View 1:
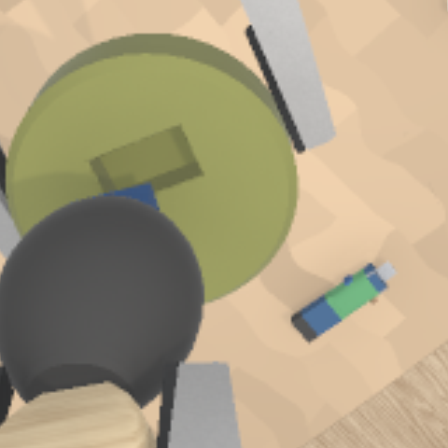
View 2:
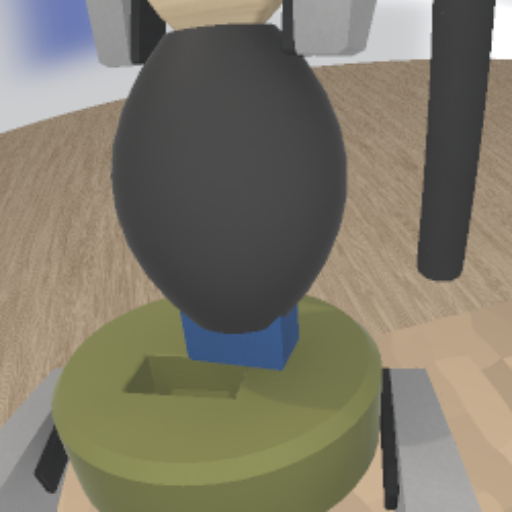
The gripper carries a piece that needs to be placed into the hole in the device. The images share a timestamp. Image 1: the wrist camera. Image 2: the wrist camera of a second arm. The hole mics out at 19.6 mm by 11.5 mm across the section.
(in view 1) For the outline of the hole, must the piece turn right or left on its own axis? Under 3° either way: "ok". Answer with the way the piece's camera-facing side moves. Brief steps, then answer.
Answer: Across its tip, its midline runs from [79, 219] to [155, 201]
Matched to the hole, that would run from [81, 224] to [153, 196]
So it's rolled about 8° right
Answer: Left

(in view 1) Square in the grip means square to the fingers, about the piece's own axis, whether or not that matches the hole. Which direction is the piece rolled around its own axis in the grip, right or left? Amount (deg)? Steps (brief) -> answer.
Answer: Across its tip, its midline runs from [79, 219] to [155, 201]
Square in the fingers, that would run from [77, 213] to [157, 208]
So it's rolled about 11° left
Answer: 11° left

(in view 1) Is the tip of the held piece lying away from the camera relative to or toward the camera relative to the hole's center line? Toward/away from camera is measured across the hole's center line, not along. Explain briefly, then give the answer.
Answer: View 1: tip at [117, 210], hole at [145, 168]
View 2: tip at [244, 351], hole at [186, 373]
Let g be the gap along the axis, d the offset away from view 1's camera, and s the offset to the right in view 1
s ≈ -3.9 mm
In view 1 it looks 9.2 mm out along the axis: 0.46 g + 0.89 d + 0.03 s = 9.2
In view 2 it looks 1.8 mm out along the axis: 0.84 g + 0.27 d + 0.46 s = 1.8
Solving: g = 1.1 mm, d = 9.9 mm
Answer: Away
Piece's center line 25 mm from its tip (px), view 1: [101, 285]
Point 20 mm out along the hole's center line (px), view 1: [135, 222]
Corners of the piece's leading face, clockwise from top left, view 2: [211, 334], [296, 343], [282, 370], [191, 359]
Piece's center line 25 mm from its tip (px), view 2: [229, 209]
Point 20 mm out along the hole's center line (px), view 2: [166, 261]
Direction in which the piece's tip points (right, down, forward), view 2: [0.00, 0.87, 0.49]
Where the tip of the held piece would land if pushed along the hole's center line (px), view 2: [245, 356]
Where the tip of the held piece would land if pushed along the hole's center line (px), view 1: [117, 207]

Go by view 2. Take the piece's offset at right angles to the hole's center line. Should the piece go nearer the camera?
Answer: Yes

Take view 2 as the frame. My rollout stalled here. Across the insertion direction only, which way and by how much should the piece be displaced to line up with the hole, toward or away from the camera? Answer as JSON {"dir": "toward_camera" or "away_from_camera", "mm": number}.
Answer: {"dir": "toward_camera", "mm": 2.4}
